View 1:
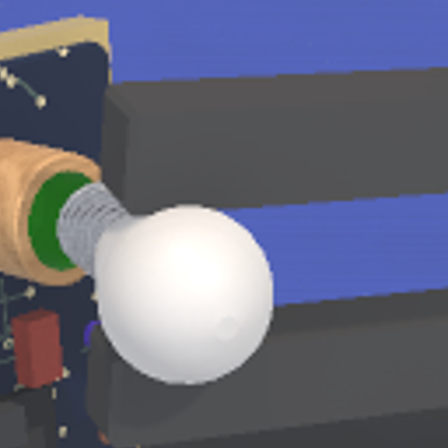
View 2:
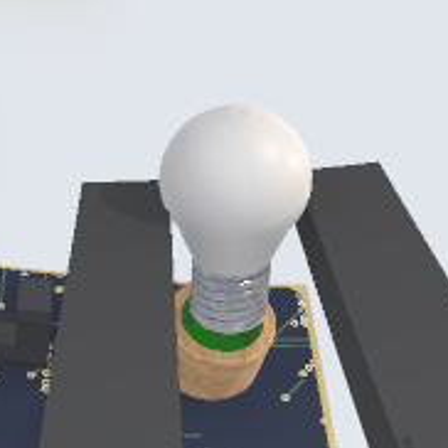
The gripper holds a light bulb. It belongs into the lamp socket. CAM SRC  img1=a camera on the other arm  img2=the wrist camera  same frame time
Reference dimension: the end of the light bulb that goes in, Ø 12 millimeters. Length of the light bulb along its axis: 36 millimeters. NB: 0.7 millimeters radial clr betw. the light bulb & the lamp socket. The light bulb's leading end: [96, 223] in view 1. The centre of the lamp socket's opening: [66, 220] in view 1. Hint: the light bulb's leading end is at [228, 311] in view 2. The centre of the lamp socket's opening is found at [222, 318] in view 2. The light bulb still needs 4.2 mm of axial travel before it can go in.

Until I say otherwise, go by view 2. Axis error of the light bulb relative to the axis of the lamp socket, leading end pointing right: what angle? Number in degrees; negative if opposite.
13
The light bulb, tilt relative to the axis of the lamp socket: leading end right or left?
Right
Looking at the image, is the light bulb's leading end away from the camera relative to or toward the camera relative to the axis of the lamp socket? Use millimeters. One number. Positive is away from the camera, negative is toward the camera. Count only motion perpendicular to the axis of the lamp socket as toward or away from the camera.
-1.4
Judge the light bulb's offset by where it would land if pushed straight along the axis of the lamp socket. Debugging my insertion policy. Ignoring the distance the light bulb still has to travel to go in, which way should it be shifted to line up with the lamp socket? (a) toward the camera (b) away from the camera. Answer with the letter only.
b
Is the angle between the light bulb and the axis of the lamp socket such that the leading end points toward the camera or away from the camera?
Toward
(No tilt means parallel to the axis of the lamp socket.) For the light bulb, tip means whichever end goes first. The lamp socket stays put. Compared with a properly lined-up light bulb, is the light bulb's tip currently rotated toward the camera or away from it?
The tip is rotated 14° toward the camera.
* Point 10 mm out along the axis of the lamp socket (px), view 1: [117, 233]
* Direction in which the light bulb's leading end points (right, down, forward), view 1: [-0.53, -0.46, 0.71]
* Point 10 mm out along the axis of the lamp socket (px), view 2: [234, 284]
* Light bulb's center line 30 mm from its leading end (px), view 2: [236, 151]
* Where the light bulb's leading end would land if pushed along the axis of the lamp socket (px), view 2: [223, 325]
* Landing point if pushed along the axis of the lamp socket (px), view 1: [74, 217]
